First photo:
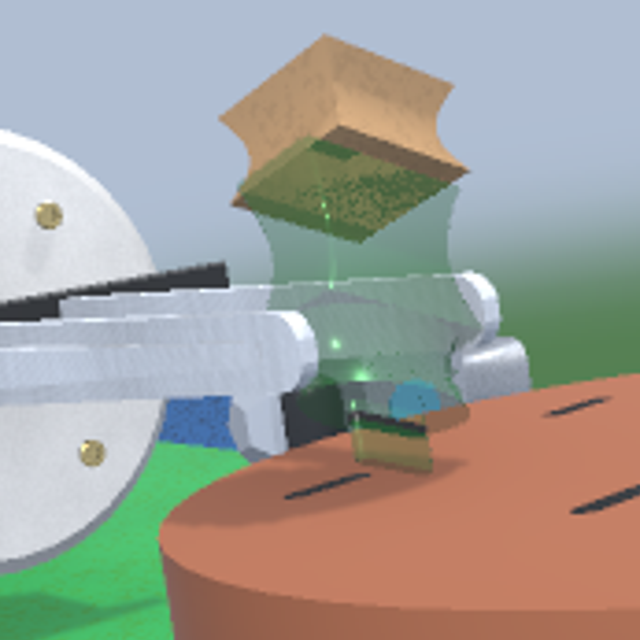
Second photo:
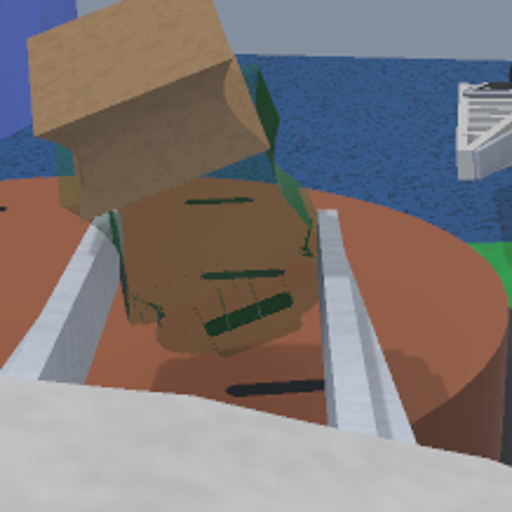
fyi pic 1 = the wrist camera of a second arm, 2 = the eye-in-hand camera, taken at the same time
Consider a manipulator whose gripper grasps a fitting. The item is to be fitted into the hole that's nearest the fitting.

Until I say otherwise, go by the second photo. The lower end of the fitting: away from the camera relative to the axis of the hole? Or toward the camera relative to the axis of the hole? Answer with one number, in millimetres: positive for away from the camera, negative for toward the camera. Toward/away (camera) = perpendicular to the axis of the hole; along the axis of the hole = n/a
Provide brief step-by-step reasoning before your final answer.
The second photo: leading end at (261,339), hole at (280,387)
The first photo: leading end at (394,467), hole at (327,485)
Let g be the gap along the axis, d the offset away from the second photo's camera, and s the offset to the right in the second photo
s ≈ -2.5 mm
In the second photo it looks 6.8 mm out along the axis: 0.9 g + 0.43 d = 6.8
In the first photo it looks 1.1 mm out along the axis: 0.98 g - 0.14 d - 0.1 s = 1.1
Solving: g = 2.4 mm, d = 10.8 mm
So: 10.8
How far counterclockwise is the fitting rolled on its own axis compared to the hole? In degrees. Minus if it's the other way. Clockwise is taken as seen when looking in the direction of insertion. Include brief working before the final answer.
Across its leading end, its midline runs from (222,354) to (300,324)
Matched to the hole, that would run from (222,353) to (300,325)
So it's rolled about 1° counterclockwise
So: 1
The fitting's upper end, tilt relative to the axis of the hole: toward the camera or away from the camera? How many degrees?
toward, 25 degrees
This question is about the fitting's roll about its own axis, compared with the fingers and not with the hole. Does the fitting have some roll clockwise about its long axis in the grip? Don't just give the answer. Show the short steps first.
Across its leading end, its midline runs from (222,354) to (300,324)
Square in the fingers, that would run from (221,347) to (301,331)
So it's rolled about 13° counterclockwise
So: no
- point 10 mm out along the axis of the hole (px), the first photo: (316,407)
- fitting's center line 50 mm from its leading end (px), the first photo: (337,112)
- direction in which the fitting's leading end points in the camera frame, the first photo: [0.13, 0.93, -0.34]
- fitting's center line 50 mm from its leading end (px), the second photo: (127,58)
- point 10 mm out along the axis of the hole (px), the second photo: (279,318)
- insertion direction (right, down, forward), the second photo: [0.01, 0.99, 0.15]
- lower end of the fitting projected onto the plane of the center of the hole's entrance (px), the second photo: (261,355)
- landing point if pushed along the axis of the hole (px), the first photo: (397,486)
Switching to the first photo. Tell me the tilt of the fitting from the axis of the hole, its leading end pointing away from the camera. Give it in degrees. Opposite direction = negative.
-30
